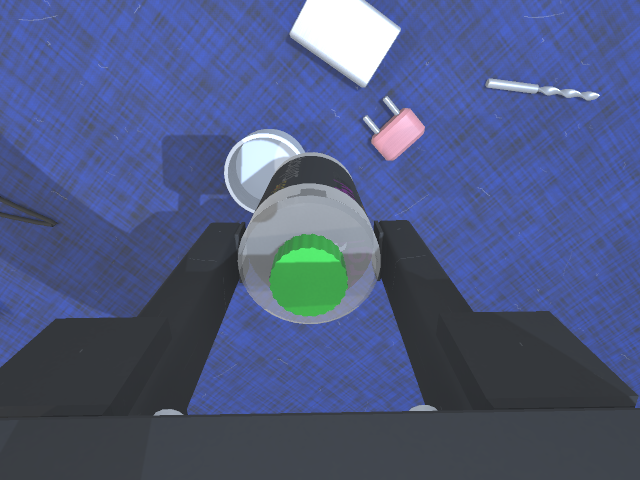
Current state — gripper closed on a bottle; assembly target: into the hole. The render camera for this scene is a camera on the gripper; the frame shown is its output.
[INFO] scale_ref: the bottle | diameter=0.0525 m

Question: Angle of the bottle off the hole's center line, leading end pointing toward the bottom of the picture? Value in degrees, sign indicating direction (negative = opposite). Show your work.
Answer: Leading end at (311, 195)
50 mm back along its center line: (310, 223)
If it were straight, that would be at (310, 223)
The difference has a component of 0.0 px toward the bottom of the picture
At about 1.96 px/mm, that's 0.0 / 1.96 = 0.0 mm
Its tail end leans asin(0.0 / 50) = 0° that way
Answer: 0
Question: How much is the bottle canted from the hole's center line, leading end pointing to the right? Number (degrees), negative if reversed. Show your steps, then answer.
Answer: Leading end at (311, 195)
50 mm back along its center line: (310, 223)
If it were straight, that would be at (310, 223)
The difference has a component of 0.0 px to the left
At about 2.08 px/mm, that's 0.0 / 2.08 = 0.0 mm
Its tail end leans asin(0.0 / 50) = 0° that way
Answer: 0
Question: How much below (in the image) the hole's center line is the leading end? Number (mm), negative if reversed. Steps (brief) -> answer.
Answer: Leading end at (311, 195), hole at (266, 176)
Gap along the axis ≈ 41.7 mm
Pushed straight in, it lands at (312, 179)
Its miss has a component of 3.2 px toward the bottom of the picture
Scale that way ≈ 1.39 px/mm
Offset = 3.2 / 1.39 = 2.3 mm
Answer: 2.3
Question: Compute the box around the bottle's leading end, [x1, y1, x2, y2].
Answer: [272, 155, 351, 232]
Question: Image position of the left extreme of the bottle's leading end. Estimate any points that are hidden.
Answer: (272, 195)
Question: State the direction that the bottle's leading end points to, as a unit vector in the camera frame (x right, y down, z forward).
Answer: [-0.01, -0.38, 0.92]
